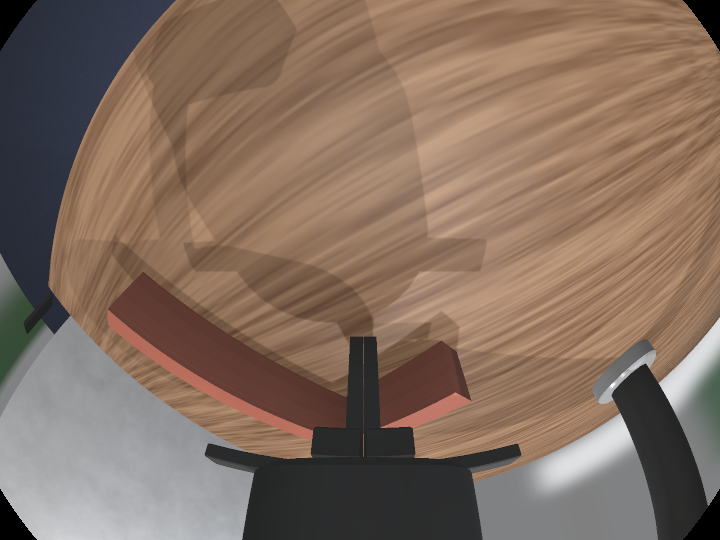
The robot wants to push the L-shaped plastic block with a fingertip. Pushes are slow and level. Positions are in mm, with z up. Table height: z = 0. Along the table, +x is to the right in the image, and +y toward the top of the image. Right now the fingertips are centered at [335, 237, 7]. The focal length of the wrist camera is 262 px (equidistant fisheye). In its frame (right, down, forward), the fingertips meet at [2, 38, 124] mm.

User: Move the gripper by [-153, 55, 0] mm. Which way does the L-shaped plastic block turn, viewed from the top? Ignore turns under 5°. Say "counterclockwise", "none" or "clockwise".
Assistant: none
